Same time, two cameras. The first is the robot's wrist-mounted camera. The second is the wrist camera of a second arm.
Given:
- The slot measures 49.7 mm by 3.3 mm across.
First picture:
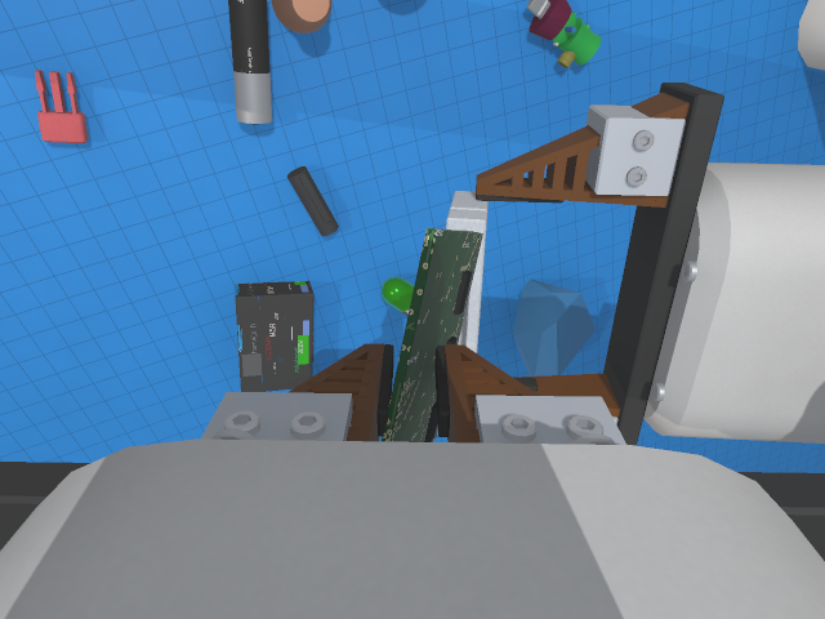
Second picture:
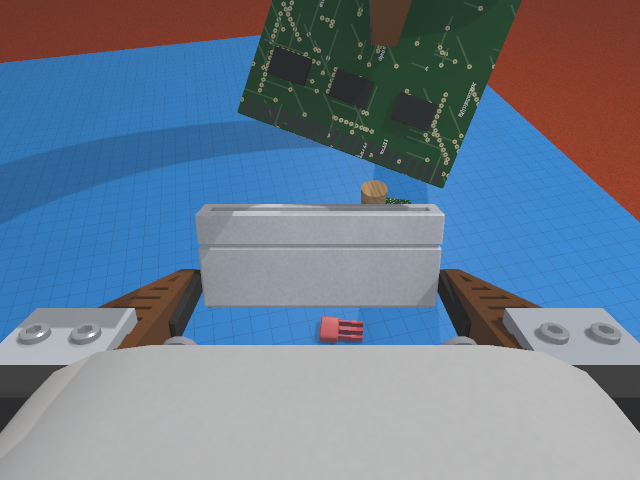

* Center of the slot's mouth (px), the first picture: (460, 325)
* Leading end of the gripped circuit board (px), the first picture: (455, 337)
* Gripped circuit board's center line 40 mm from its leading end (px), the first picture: (407, 379)
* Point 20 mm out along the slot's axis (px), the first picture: (453, 370)
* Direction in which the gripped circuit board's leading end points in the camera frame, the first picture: [0.27, -0.12, 0.96]
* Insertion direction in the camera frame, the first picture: [0.15, -0.46, 0.87]
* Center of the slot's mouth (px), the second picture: (319, 208)
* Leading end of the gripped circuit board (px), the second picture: (339, 150)
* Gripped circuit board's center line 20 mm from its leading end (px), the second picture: (372, 59)
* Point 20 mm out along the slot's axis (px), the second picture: (319, 118)
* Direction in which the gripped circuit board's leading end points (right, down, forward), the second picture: [-0.34, 0.92, 0.19]
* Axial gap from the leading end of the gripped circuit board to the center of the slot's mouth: 13.1 mm
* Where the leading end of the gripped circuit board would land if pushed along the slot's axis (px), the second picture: (338, 208)
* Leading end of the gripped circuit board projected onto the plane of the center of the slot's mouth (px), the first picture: (460, 310)
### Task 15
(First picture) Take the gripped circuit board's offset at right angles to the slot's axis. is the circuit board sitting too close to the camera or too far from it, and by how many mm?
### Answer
too close to the camera, 4.2 mm
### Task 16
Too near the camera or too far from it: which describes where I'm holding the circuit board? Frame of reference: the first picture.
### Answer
Too near the camera.
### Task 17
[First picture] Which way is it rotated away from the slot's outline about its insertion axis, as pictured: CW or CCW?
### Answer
CW
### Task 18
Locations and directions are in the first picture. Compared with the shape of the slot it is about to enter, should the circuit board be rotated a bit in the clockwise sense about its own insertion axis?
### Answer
No
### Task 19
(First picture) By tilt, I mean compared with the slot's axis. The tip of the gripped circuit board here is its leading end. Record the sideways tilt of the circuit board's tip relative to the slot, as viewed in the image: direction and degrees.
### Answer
Right, 9.3°
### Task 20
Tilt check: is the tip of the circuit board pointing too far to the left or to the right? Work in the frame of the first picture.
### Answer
right
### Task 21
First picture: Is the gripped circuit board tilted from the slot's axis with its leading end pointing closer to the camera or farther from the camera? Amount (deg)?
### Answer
Farther, 19.5°
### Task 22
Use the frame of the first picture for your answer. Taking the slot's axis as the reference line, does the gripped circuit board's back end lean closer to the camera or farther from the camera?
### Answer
Closer
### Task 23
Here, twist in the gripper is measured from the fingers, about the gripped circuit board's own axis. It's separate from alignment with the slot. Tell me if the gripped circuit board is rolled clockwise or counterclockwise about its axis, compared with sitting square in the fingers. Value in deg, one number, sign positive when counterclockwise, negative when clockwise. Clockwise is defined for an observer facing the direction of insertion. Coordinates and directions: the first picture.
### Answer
-11.6
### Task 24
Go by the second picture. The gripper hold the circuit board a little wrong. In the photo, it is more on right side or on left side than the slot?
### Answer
Right side
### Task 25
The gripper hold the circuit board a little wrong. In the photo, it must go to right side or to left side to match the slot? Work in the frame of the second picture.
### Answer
Left side
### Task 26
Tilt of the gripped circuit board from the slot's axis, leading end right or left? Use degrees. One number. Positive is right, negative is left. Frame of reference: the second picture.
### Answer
-19.8
